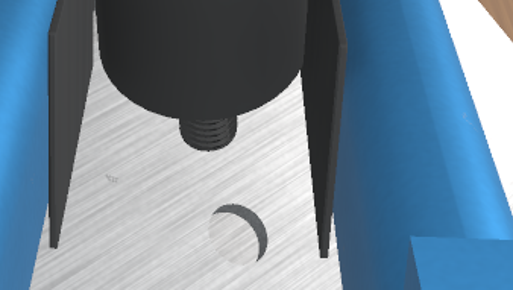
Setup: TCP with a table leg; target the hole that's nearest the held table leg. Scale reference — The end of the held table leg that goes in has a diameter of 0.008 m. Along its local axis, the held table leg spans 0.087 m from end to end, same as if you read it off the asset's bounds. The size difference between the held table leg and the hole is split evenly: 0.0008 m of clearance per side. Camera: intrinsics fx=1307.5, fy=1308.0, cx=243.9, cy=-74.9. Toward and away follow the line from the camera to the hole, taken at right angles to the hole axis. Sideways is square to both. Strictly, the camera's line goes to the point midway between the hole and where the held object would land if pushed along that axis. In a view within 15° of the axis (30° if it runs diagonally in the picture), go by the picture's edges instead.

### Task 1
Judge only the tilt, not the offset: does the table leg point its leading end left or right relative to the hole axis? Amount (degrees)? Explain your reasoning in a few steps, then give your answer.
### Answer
Leading end at (208, 129)
20 mm back along its center line: (203, 29)
If it were straight, that would be at (271, 55)
The difference has a component of 67.6 px left
At about 8.01 px/mm, that's 67.6 / 8.01 = 8.4 mm
Its tail end leans asin(8.4 / 20) = 25° that way, so its leading end points right
Answer: 25° right
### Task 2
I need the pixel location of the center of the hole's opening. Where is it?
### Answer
(238, 234)
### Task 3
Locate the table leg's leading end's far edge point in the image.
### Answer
(224, 110)
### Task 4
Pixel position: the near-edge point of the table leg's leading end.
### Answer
(192, 148)
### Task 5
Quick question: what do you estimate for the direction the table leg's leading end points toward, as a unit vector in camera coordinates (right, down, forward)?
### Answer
[0.02, 0.73, 0.68]
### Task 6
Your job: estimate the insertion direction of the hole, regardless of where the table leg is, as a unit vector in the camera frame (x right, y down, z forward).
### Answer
[-0.41, 0.57, 0.71]
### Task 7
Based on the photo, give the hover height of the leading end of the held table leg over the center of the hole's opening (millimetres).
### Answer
18.6
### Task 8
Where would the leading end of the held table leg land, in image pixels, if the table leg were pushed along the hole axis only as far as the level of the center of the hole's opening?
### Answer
(158, 188)
